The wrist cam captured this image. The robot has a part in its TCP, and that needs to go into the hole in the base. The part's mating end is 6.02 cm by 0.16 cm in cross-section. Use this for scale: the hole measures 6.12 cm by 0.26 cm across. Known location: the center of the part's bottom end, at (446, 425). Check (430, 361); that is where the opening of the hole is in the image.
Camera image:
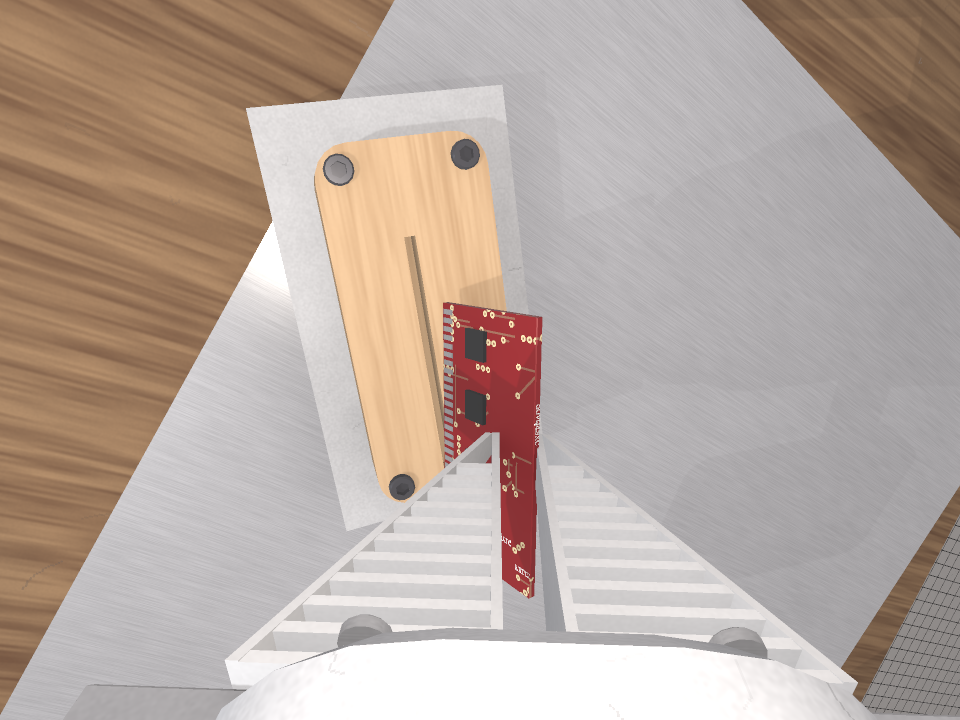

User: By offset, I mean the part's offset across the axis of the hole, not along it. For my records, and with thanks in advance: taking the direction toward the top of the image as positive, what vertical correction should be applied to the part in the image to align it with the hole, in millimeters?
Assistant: +14.7 mm
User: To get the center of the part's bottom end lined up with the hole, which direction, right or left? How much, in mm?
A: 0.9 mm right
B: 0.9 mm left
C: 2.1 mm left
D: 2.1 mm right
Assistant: C
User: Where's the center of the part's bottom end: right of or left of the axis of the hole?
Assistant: Right
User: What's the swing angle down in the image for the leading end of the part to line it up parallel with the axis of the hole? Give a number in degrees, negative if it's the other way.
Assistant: -1
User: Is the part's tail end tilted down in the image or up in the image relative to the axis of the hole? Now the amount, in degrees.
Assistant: Up, 1°
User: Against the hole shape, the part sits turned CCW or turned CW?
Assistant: CW
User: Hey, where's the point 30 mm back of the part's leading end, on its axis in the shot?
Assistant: (531, 463)
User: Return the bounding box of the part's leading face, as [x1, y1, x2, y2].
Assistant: [442, 306, 449, 534]
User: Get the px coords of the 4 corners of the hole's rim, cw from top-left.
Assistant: (404, 237), (415, 235), (454, 469), (444, 471)
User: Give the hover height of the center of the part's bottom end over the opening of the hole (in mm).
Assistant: 6.8 mm
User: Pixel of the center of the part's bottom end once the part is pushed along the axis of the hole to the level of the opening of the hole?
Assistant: (439, 415)
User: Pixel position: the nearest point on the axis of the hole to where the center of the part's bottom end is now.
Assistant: (436, 367)
